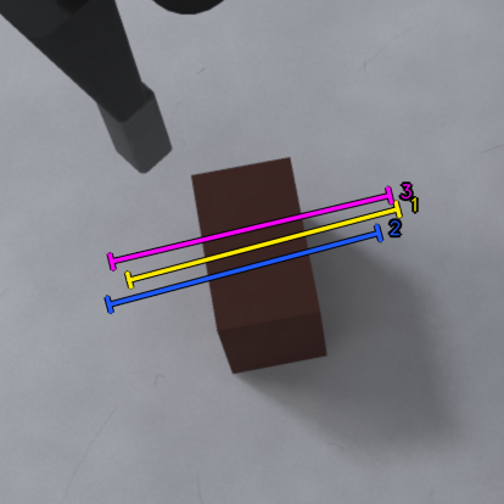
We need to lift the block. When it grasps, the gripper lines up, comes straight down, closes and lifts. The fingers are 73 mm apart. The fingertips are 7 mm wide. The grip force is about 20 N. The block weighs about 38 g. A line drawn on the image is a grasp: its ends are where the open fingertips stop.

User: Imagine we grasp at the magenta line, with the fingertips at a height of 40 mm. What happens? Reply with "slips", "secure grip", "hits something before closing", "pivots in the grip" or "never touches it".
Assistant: never touches it
